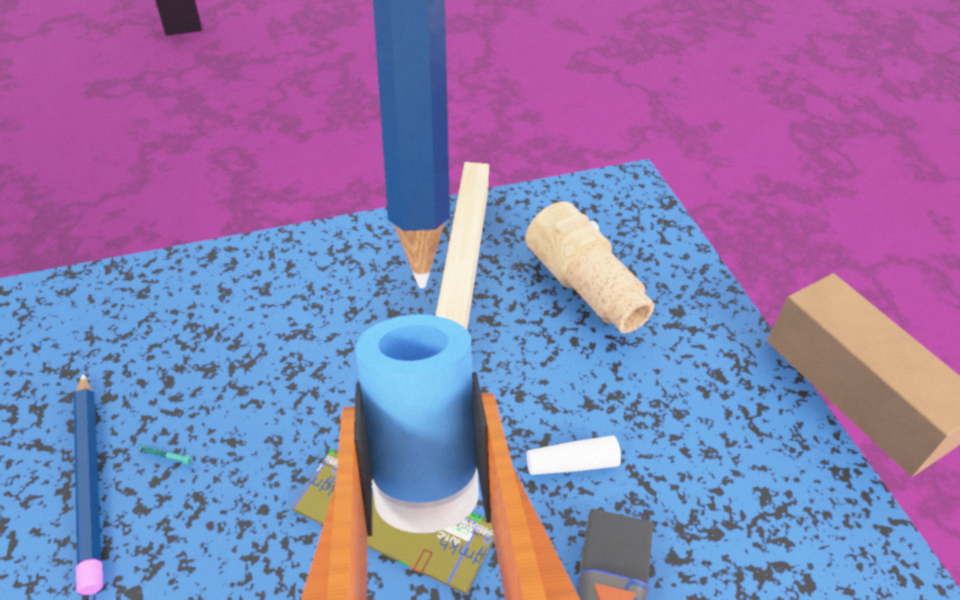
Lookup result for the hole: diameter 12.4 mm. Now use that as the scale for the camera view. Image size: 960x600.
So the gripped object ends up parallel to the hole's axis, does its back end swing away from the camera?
yes

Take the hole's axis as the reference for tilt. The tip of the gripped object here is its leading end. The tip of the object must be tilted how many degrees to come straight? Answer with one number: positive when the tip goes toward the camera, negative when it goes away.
+3.6°

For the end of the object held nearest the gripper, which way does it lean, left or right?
right

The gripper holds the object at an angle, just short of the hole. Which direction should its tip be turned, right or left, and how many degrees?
Right, 1.6 degrees

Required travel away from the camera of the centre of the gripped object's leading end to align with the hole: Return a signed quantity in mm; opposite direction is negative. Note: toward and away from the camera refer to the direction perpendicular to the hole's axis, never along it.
-0.7

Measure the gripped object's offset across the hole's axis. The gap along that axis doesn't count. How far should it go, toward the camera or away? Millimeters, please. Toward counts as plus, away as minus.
+0.7 mm

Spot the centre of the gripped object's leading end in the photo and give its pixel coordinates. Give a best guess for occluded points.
(422, 286)

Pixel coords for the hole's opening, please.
(413, 342)

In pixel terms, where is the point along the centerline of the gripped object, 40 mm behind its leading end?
(411, 48)

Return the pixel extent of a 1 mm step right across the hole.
5.7

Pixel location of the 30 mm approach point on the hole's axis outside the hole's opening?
(399, 179)

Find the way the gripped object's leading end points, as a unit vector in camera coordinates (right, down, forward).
[0.00, 0.86, 0.51]

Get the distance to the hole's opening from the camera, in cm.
14.0 cm

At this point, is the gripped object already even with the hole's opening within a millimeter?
no

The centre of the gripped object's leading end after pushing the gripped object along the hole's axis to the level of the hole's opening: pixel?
(426, 339)
